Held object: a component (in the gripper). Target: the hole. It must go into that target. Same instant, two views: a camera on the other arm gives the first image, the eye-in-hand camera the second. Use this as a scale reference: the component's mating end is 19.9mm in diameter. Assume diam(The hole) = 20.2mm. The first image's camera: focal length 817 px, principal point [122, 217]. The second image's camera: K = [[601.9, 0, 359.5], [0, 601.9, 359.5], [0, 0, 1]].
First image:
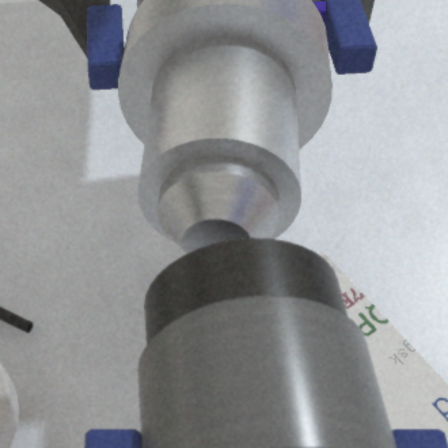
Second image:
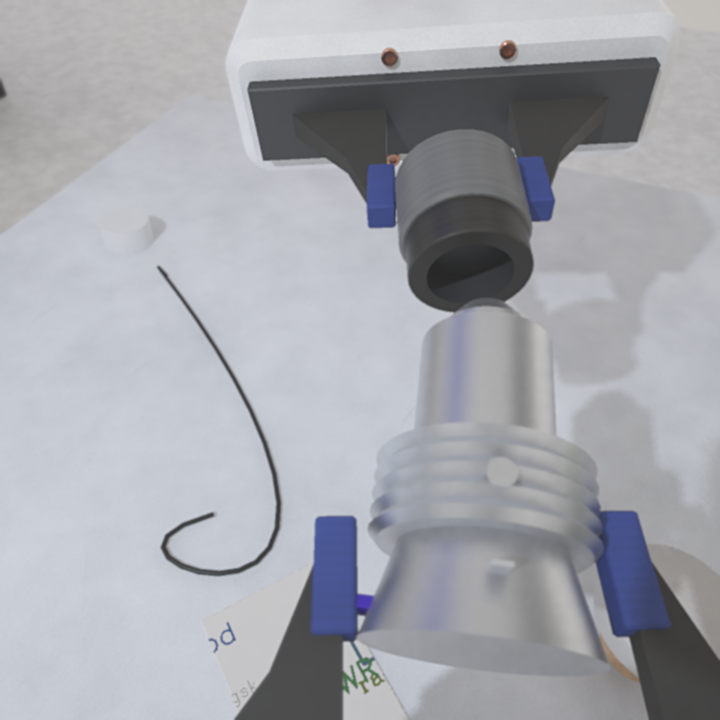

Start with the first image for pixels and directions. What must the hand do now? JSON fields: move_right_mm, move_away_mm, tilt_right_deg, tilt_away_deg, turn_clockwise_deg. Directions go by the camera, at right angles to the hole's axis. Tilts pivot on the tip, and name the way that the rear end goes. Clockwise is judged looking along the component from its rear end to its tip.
{"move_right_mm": 2.3, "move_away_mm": 0.5, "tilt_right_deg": -8, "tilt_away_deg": -2, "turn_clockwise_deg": 0}

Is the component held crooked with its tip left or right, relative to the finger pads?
Left
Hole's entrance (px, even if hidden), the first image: [240, 299]
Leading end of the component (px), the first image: [216, 242]
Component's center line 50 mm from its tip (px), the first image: [224, 57]
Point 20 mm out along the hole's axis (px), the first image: [224, 203]
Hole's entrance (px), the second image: [470, 275]
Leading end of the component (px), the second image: [486, 313]
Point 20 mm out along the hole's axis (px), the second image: [480, 346]
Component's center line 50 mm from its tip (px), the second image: [481, 538]
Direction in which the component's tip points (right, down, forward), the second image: [0.13, -0.84, 0.53]
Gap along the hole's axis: 11.3 mm
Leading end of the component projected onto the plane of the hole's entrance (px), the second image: [480, 274]
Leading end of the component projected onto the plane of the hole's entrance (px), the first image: [225, 300]
